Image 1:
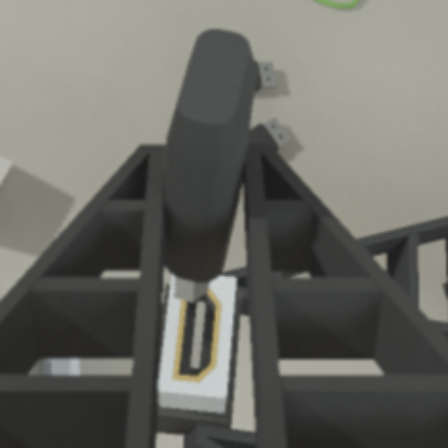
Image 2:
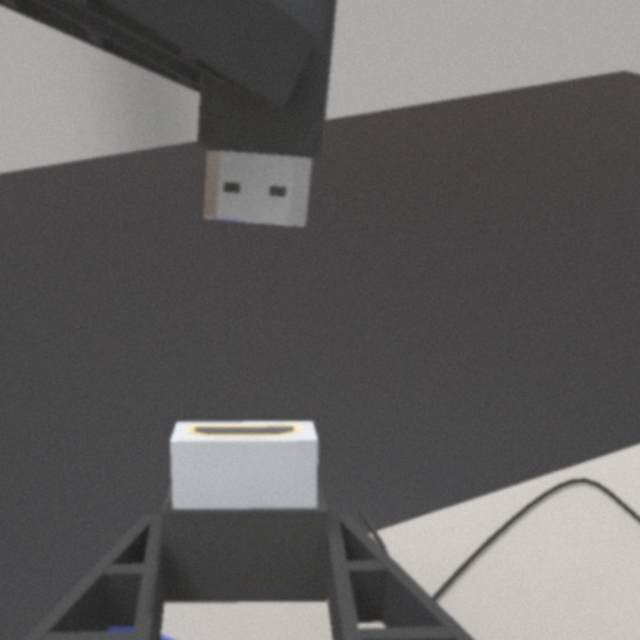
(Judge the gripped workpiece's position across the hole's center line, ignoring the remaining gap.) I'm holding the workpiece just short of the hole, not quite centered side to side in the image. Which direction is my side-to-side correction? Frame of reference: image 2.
Leftward.
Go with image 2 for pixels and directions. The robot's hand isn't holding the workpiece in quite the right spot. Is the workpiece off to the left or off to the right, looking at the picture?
It's off to the right.
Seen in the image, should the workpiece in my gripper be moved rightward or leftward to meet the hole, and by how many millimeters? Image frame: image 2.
Leftward, 1.6 mm
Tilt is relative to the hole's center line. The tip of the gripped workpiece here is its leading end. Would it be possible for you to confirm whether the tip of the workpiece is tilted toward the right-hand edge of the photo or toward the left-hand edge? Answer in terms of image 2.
It is tilted toward the left-hand edge.
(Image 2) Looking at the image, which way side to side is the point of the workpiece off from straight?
Left
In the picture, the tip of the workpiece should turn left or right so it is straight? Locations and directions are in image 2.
right
